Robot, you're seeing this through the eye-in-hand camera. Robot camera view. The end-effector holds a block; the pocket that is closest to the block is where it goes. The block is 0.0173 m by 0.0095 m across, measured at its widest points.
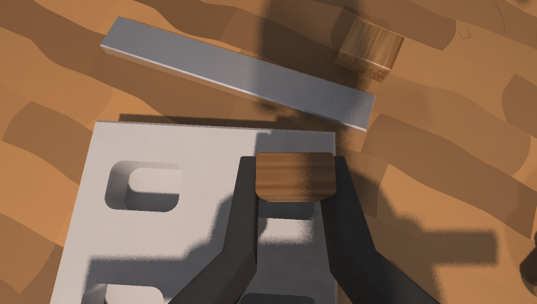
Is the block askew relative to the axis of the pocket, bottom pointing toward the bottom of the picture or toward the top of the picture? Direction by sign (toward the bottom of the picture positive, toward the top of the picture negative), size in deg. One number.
-1.1
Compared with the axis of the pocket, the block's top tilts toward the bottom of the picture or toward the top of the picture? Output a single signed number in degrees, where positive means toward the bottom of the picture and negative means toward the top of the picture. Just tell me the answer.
1.1
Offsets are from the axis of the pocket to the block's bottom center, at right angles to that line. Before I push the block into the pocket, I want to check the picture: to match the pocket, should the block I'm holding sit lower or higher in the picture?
lower
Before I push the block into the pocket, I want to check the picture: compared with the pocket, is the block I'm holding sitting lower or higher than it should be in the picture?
higher
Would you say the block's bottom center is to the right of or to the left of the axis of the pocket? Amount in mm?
Right, 1.1 mm
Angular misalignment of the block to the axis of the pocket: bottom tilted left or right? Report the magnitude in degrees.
Left, 0.1°
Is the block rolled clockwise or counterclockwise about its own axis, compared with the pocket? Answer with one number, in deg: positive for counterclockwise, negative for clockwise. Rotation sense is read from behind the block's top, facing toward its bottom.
3.1
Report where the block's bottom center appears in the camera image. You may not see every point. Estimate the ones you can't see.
(288, 185)
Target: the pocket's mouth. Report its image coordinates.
(283, 193)
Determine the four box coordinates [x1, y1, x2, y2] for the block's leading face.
[258, 169, 318, 202]
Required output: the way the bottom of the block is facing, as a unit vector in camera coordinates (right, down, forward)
[0.00, 0.25, 0.97]
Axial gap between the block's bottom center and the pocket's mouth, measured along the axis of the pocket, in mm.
Can't tell exactly when looking along the axis: roughly 2 to 13 mm. A side view would help.
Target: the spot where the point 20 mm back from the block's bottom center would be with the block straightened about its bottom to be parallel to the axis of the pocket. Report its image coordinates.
(294, 172)
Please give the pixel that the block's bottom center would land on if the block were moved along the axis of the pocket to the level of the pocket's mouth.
(286, 188)
